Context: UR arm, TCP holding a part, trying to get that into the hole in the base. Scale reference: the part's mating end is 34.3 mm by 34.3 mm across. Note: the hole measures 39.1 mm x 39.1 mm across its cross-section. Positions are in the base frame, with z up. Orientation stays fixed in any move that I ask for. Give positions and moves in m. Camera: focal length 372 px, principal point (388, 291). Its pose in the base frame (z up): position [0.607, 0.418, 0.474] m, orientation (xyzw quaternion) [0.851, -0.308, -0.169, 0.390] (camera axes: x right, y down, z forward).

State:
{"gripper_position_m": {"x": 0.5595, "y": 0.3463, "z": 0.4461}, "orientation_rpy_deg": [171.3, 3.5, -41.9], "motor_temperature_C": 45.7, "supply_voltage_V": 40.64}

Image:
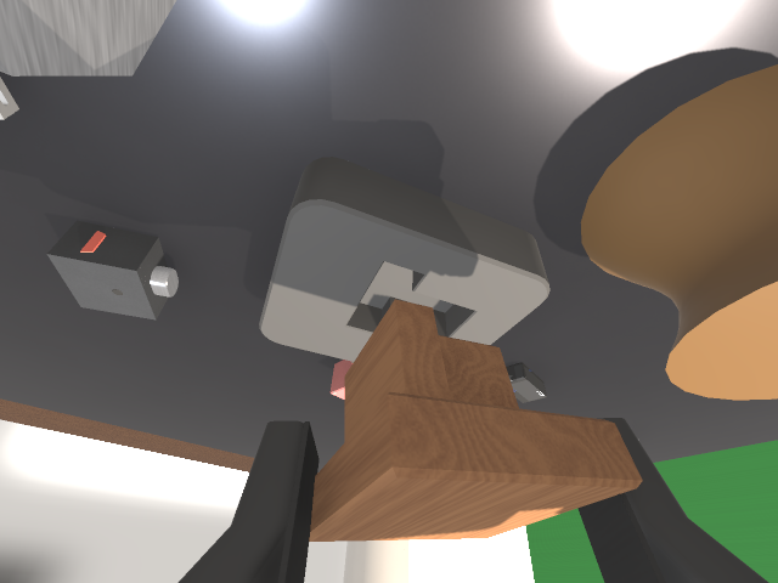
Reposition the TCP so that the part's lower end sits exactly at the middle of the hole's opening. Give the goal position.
{"x": 0.5418, "y": 0.3299, "z": 0.4164}
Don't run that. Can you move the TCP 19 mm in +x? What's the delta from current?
{"x": 0.0190, "y": 0.0000, "z": 0.0000}
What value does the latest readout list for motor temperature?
45.7 C
